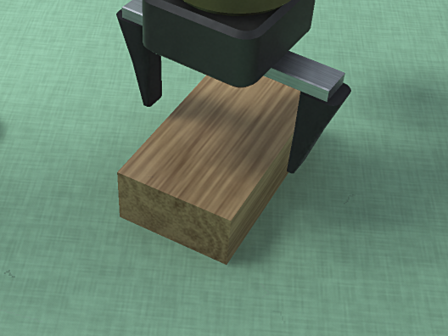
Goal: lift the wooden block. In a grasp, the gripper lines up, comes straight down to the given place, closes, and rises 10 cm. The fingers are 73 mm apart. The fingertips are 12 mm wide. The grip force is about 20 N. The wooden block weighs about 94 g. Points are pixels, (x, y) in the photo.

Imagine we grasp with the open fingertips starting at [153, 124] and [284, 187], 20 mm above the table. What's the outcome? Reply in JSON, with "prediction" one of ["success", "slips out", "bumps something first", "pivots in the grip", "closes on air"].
{"prediction": "success"}
